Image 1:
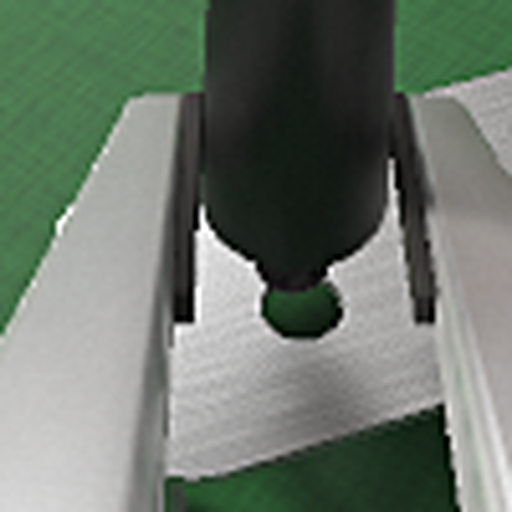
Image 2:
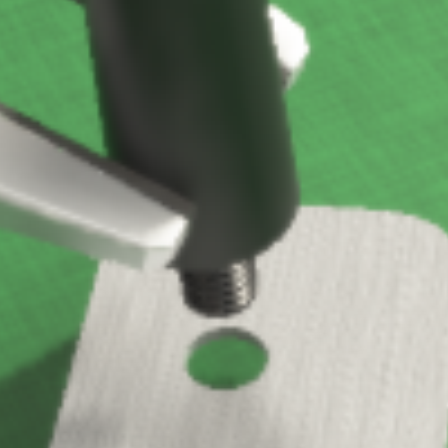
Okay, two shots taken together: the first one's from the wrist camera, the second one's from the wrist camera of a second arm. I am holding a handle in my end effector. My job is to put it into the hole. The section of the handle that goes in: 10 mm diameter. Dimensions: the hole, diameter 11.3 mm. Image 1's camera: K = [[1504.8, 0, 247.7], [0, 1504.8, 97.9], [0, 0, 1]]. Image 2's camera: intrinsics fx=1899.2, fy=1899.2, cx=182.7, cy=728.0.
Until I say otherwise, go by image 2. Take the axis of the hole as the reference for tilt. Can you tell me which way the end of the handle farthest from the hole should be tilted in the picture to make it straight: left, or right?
Right

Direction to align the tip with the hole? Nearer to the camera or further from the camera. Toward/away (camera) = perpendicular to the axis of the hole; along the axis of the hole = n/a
nearer
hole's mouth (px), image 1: (302, 305)
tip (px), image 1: (291, 263)
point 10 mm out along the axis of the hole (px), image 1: (301, 260)
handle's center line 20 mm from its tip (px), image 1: (294, 168)
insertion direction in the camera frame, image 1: [0.04, 0.68, 0.73]
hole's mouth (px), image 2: (226, 358)
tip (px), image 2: (220, 292)
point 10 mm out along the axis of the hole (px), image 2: (222, 304)
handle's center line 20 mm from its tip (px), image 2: (202, 173)
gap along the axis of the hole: 10.5 mm
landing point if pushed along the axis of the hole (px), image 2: (224, 349)
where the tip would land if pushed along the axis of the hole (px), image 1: (292, 311)
